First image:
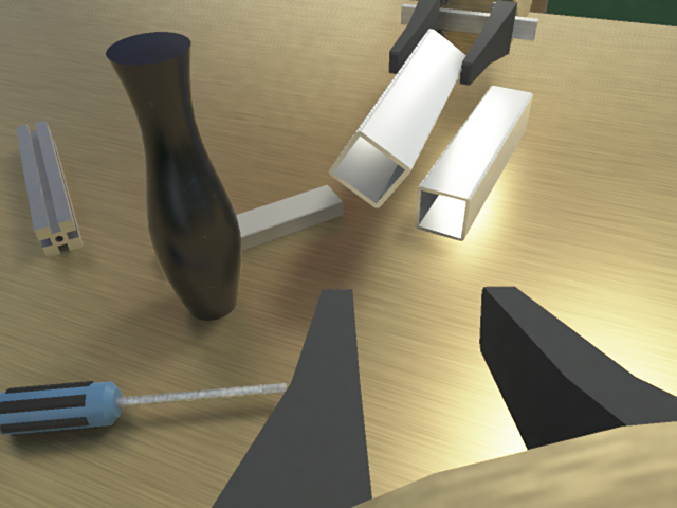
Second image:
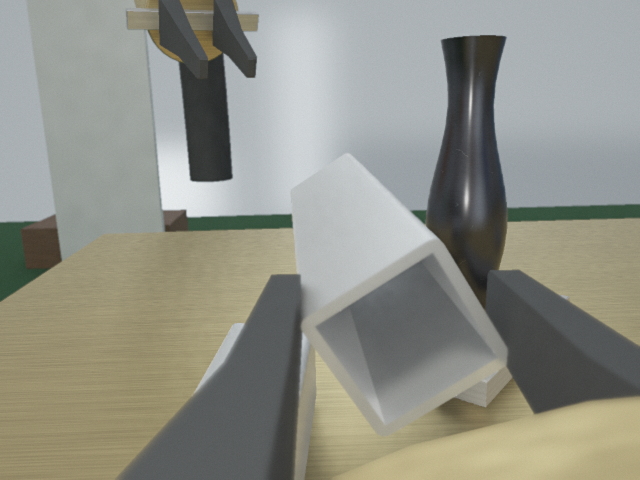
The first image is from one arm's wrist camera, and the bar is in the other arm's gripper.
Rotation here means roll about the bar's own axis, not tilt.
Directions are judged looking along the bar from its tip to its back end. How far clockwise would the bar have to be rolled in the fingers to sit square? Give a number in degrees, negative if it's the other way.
-32

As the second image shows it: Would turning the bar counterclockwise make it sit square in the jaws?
No

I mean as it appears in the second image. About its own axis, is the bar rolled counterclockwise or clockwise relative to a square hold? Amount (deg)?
32° counterclockwise

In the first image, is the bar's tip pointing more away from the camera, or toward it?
Toward
